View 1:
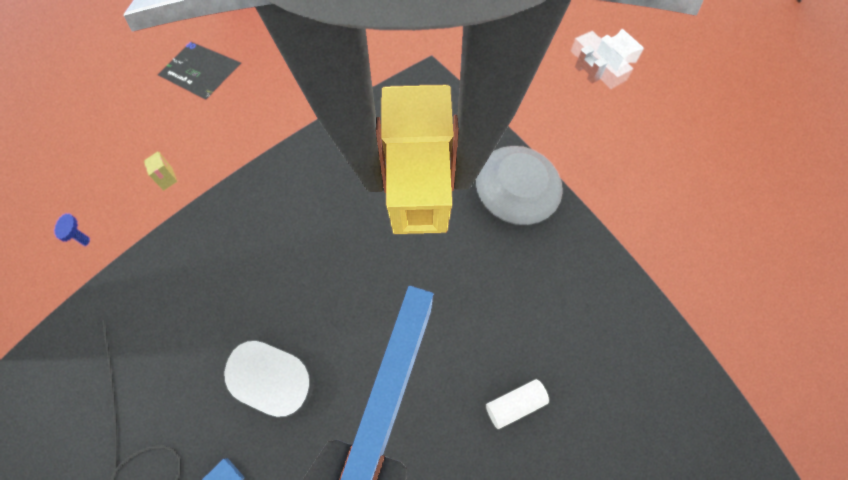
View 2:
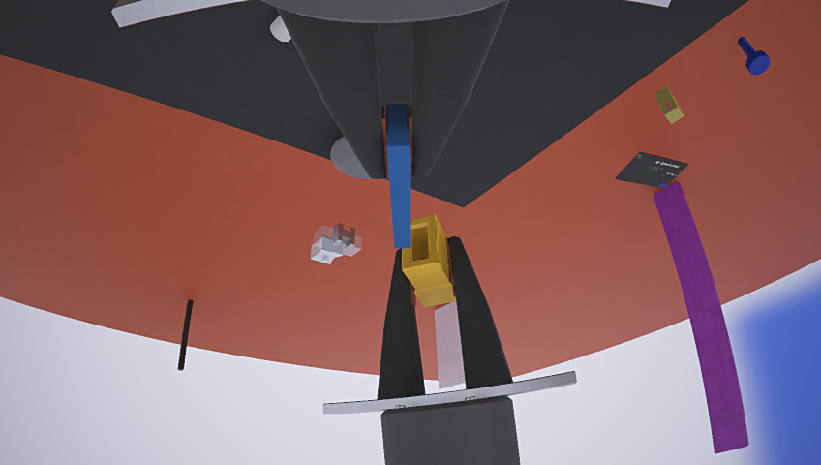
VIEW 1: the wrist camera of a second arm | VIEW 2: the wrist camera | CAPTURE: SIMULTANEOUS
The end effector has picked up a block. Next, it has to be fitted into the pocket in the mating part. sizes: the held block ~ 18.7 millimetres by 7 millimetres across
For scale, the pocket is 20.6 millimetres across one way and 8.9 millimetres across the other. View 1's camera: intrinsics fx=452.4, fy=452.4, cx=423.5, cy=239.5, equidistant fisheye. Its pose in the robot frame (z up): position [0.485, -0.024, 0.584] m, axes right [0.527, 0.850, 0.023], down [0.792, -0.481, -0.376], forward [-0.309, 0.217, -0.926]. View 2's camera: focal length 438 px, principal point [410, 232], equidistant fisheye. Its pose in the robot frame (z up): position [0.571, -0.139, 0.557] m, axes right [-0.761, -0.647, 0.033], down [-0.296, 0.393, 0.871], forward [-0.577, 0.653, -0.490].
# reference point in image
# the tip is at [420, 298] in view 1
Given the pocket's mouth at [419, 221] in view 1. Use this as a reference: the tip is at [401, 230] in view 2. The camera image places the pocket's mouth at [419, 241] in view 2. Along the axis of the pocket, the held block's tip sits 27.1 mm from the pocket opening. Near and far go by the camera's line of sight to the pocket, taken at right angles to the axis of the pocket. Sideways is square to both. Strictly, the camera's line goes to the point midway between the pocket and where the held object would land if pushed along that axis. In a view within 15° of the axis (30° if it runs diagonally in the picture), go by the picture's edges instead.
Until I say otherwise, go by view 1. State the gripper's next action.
Swing the block's tail end 19 degrees right and 10 degrees away from the camera, pivoting on its tip. Shift the block 12.1 mm away from the camera. Then guide it straight in.

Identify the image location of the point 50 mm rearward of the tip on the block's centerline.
[363, 465]

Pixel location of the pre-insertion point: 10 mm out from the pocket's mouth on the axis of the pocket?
[420, 250]

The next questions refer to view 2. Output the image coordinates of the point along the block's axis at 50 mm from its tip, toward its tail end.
[399, 166]

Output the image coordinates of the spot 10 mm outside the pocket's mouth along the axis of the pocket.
[412, 230]

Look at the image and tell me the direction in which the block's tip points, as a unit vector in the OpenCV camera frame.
[0.00, 0.46, 0.89]

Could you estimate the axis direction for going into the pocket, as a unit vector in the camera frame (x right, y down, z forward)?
[0.34, 0.56, 0.75]

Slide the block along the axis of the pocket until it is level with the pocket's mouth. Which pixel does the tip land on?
[420, 260]

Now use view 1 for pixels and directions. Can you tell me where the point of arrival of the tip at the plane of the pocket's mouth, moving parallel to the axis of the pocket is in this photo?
[418, 209]
